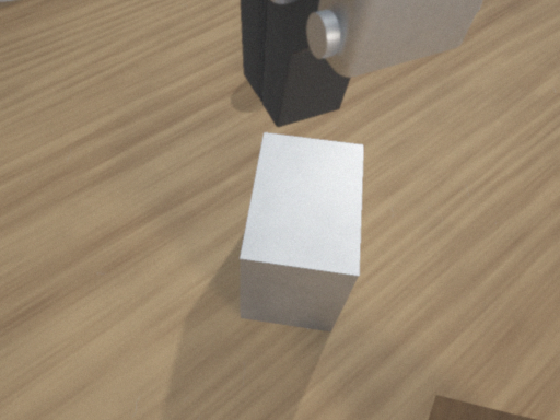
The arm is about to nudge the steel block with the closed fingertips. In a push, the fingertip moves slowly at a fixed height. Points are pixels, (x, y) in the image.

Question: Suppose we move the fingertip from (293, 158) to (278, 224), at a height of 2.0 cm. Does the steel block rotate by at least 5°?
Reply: Yes

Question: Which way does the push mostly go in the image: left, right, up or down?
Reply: down
